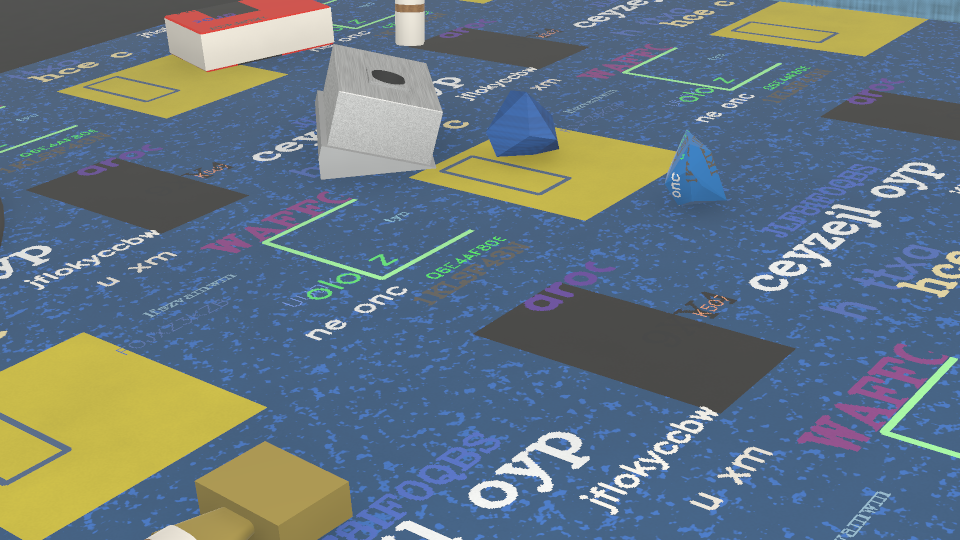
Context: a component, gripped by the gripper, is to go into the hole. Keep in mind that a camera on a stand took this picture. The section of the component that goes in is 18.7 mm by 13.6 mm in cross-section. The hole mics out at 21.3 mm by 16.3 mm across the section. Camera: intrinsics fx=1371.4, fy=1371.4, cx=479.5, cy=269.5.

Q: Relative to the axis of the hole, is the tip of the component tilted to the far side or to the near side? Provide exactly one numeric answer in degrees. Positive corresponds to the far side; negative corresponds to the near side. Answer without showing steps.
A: -6.0
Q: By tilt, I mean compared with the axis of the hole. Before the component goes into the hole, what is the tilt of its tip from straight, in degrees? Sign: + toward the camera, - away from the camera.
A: +6.0°
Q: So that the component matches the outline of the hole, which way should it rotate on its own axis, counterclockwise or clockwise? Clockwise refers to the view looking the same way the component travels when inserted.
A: Counterclockwise
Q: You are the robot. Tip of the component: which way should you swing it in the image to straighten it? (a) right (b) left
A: b
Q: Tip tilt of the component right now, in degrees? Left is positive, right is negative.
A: -13.3°
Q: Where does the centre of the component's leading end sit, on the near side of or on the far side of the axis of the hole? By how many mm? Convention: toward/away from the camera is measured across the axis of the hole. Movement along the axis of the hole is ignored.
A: 1.1 mm to the far side
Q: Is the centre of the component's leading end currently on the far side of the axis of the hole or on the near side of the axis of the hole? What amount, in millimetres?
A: 1.1 mm to the far side
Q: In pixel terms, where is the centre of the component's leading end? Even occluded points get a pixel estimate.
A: [410, 43]
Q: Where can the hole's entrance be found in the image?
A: [388, 77]
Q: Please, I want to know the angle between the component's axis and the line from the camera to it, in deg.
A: 82.6
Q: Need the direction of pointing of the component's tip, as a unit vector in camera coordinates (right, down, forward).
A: [-0.01, 0.96, 0.29]
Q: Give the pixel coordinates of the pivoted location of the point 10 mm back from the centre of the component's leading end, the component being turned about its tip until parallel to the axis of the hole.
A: [414, 23]
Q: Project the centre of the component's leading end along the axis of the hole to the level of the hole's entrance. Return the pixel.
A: [401, 79]
